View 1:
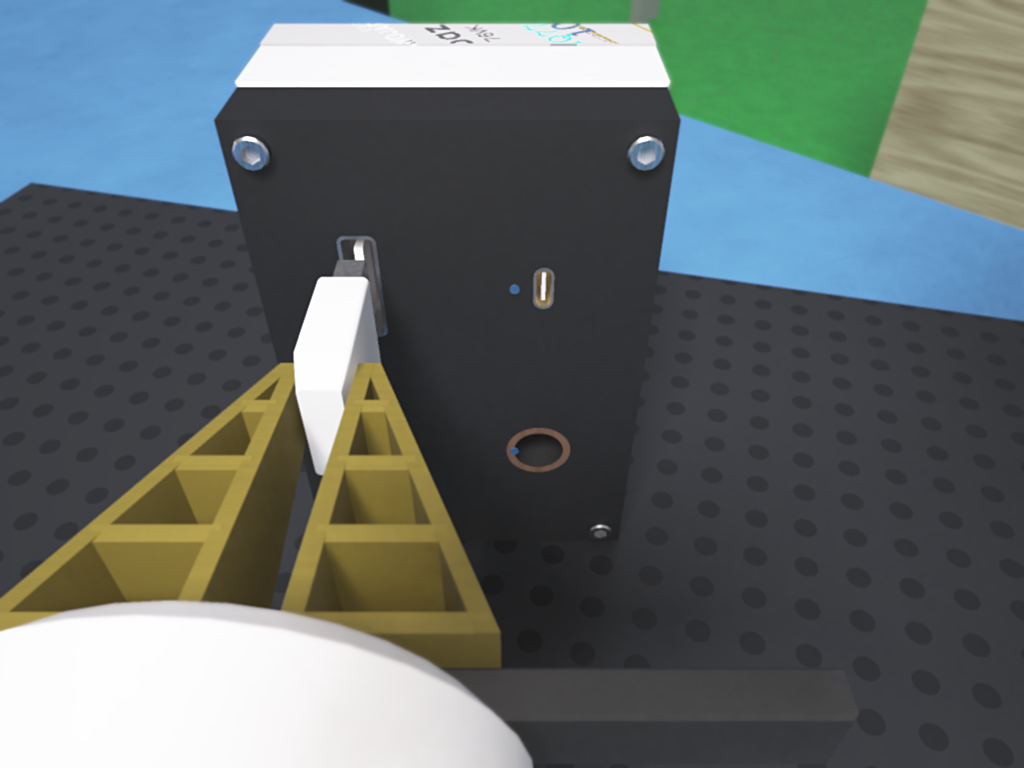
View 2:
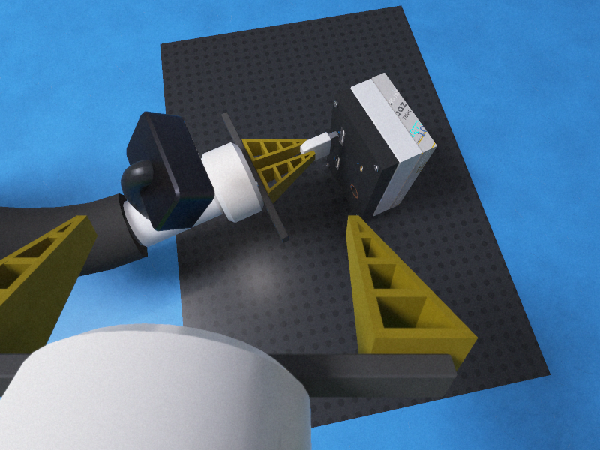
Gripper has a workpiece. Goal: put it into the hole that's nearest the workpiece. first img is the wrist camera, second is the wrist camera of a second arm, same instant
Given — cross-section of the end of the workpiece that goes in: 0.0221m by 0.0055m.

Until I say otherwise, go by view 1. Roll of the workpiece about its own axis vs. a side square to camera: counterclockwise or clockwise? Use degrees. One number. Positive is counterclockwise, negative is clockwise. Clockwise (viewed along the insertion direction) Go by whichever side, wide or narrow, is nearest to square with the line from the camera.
18

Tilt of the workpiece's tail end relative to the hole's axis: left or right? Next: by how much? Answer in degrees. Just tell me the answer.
0°

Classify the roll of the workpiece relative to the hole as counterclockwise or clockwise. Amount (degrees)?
0°

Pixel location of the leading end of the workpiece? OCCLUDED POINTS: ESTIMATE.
(359, 307)

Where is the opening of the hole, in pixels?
(363, 288)

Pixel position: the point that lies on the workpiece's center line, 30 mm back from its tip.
(332, 414)

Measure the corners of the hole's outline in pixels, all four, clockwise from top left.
(339, 239), (371, 239), (384, 333), (355, 333)

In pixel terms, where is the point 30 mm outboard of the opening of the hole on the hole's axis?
(338, 388)

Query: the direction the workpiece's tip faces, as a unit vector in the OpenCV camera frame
[0.00, -0.66, 0.75]

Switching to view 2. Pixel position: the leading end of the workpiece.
(336, 140)

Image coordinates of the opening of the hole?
(342, 137)

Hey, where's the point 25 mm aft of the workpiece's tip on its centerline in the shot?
(311, 150)

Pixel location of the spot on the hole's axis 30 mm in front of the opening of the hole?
(312, 150)

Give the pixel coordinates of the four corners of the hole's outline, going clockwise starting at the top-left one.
(341, 127), (345, 132), (342, 146), (339, 141)

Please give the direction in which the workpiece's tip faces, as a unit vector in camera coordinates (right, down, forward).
[0.90, -0.41, 0.13]

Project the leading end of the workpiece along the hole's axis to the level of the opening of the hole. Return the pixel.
(342, 137)

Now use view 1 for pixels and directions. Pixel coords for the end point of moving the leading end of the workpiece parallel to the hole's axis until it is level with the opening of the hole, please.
(363, 289)

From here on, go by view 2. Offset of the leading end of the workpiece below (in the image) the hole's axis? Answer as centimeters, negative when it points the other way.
0.02
